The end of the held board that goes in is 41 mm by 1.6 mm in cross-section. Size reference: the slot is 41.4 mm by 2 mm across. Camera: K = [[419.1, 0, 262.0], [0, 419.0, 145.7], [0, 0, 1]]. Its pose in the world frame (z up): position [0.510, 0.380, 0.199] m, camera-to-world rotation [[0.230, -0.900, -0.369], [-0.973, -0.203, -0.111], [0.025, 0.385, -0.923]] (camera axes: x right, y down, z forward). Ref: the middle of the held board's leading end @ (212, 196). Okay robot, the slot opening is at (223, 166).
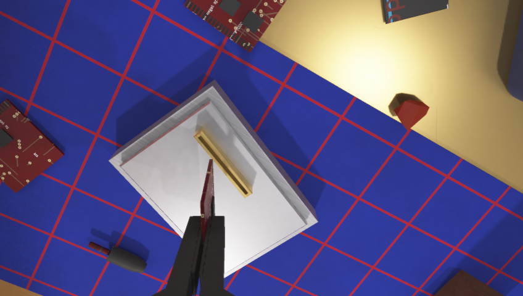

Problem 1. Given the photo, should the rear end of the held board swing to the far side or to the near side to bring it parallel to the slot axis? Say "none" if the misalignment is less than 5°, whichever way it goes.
none
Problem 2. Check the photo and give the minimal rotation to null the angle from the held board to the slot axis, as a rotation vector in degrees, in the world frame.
[0, 0, 0]
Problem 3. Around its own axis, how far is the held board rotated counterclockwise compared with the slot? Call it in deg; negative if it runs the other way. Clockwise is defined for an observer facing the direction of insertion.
-35.8
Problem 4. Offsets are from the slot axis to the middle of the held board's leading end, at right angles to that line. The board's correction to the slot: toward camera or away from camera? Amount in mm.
Toward camera, 9.7 mm.
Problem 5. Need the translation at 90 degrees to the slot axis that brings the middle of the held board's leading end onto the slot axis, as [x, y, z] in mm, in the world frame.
[9.8, -2.7, 0.0]
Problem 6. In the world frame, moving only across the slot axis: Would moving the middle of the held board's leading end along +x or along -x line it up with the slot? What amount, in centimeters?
+x, 0.98 cm
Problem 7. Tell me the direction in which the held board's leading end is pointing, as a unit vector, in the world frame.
[0.00, 0.00, -1.00]
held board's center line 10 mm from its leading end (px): (211, 206)
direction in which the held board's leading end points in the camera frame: [-0.03, -0.39, 0.92]
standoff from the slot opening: 1.60 cm
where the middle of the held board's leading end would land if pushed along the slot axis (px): (215, 181)
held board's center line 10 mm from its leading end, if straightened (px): (211, 206)
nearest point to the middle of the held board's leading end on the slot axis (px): (221, 180)
